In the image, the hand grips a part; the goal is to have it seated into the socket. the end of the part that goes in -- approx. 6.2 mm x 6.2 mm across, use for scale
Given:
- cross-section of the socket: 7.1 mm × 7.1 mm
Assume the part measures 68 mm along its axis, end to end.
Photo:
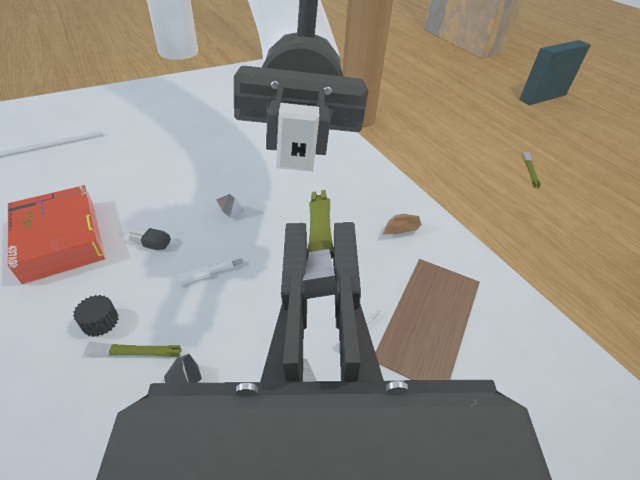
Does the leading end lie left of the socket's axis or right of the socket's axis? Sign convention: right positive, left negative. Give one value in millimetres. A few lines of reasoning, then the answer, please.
Leading end at [319, 197], socket at [298, 149]
Gap along the axis ≈ 46.8 mm
Pushed straight in, it lands at [318, 155]
Its miss has a component of 19.7 px right
Scale that way ≈ 1.9 px/mm
Offset = 19.7 / 1.9 = 10.4 mm
So: 10.4
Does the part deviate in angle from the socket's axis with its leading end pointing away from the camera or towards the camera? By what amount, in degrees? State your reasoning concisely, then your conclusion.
Leading end at [319, 197]
50 mm back along its center line: [320, 255]
If it were straight, that would be at [322, 268]
The difference has a component of 12.5 px towards the camera
At about 2.43 px/mm, that's 12.5 / 2.43 = 5.1 mm
Its back end leans asin(5.1 / 50) = 6° that way, so its leading end points away from the camera
So: Away, 6°
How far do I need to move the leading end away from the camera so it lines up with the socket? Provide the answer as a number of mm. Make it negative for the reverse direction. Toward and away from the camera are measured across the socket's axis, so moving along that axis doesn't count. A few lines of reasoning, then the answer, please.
Leading end at [319, 197], socket at [298, 149]
Gap along the axis ≈ 46.8 mm
Pushed straight in, it lands at [318, 155]
Its miss has a component of 5.1 px away from the camera
Scale that way ≈ 1.8 px/mm
Offset = 5.1 / 1.8 = 2.8 mm
So: -2.8
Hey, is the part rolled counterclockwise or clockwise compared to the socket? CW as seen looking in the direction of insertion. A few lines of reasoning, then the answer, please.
Across its leading end, its midline runs from [312, 198] to [326, 195]
Matched to the socket, that would run from [312, 196] to [326, 197]
So it's rolled about 17° counterclockwise
So: Counterclockwise
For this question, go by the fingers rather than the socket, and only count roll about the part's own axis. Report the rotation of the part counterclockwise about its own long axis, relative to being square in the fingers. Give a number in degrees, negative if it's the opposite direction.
10
